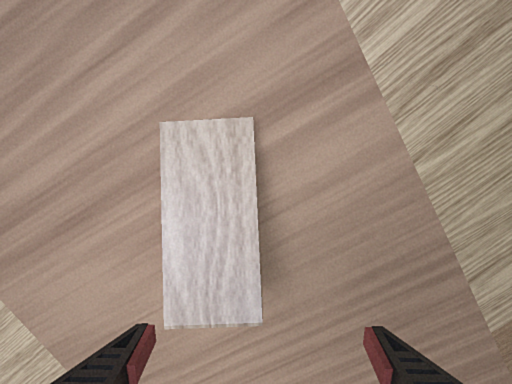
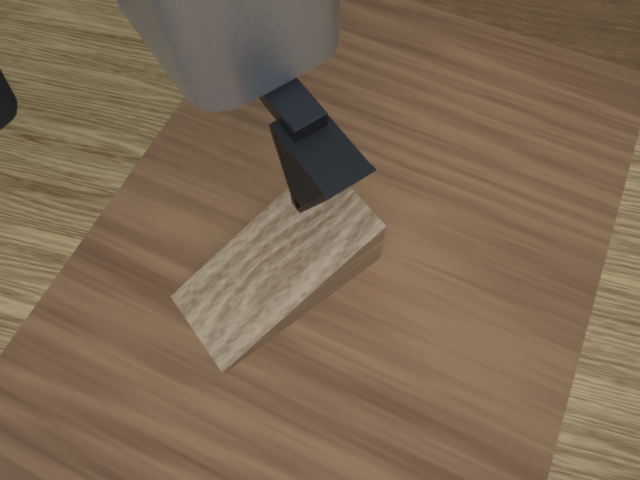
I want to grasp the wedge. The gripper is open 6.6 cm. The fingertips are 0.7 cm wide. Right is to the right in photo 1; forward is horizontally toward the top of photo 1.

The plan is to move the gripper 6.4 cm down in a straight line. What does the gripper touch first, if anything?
The wedge
